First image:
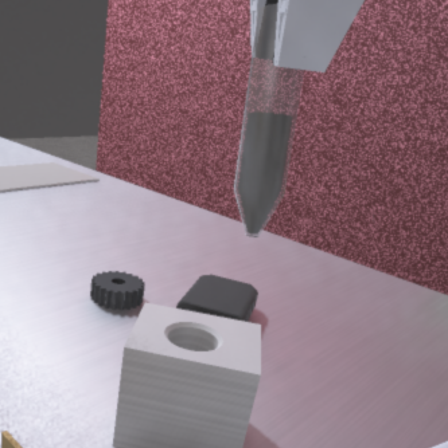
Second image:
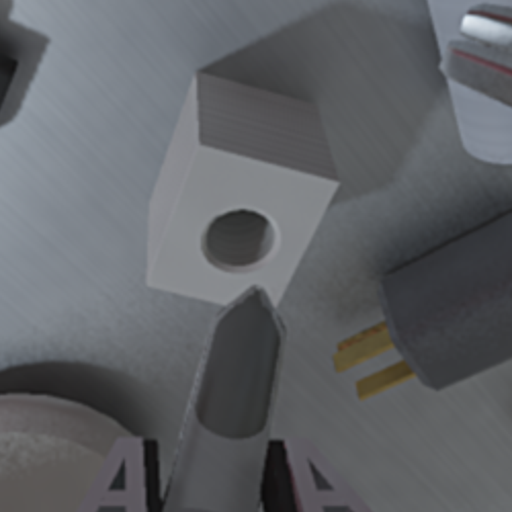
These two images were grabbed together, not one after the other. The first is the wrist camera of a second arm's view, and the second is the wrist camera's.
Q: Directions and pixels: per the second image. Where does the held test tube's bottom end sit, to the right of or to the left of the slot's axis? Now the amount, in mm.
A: 2 mm right
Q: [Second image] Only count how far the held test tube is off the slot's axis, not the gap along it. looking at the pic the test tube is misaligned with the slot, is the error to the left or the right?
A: to the right
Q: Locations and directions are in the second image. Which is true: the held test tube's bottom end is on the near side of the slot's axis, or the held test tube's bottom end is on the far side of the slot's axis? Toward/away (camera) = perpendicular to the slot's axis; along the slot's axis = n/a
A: near side
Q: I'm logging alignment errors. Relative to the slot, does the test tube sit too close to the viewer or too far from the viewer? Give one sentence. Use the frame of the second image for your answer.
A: It sits too close to the viewer.
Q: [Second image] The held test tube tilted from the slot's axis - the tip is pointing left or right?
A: right
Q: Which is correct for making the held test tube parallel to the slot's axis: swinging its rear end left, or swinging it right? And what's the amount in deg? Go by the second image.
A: 12° right
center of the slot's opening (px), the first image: (193, 335)
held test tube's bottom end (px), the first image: (252, 236)
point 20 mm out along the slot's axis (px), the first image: (204, 274)
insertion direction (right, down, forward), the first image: [-0.11, 0.89, 0.44]
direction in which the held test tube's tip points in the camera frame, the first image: [-0.09, 0.96, 0.25]
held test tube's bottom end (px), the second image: (257, 292)
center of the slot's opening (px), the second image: (240, 241)
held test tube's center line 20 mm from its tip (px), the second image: (241, 364)
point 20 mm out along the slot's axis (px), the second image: (246, 298)
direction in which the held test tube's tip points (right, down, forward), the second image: [0.26, -0.61, 0.75]
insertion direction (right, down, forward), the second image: [0.05, -0.63, 0.77]
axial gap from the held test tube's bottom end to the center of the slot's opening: 32 mm
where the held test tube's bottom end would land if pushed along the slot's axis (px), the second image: (245, 197)
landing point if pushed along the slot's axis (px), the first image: (230, 338)
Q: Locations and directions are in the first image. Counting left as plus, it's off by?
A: -11 mm
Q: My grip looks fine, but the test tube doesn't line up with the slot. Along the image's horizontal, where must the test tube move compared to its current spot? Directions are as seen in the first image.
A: To the left of it.
